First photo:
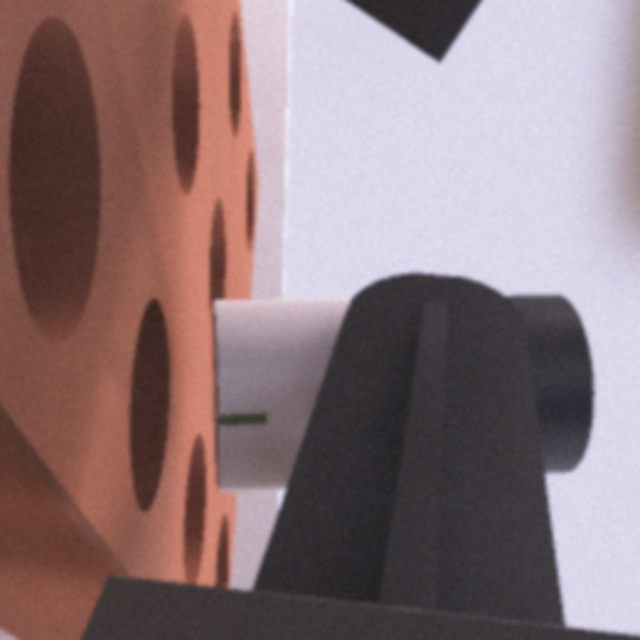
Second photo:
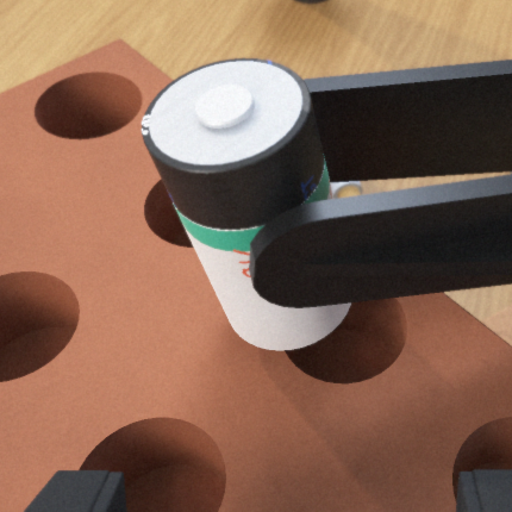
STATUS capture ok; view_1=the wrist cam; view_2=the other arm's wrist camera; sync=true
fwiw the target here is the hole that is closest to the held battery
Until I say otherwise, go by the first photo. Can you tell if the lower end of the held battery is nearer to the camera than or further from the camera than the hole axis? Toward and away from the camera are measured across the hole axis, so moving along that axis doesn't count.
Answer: Further
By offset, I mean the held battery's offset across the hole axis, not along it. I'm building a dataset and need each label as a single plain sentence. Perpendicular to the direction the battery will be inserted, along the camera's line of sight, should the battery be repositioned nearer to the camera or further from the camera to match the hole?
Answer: It should be repositioned nearer to the camera.
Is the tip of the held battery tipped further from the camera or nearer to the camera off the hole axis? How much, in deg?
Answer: 8° nearer
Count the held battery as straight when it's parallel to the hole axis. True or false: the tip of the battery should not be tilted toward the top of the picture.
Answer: False
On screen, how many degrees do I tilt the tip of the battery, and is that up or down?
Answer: 3°, up
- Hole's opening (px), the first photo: (151, 403)
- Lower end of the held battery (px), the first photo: (213, 396)
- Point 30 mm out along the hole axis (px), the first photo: (392, 408)
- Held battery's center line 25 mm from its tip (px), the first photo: (393, 389)
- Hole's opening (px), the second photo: (344, 326)
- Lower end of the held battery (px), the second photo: (290, 295)
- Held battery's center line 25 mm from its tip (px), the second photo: (262, 215)
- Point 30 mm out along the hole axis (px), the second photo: (345, 235)
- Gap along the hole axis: 6 mm
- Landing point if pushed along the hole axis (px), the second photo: (291, 312)
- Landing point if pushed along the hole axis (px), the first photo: (167, 395)
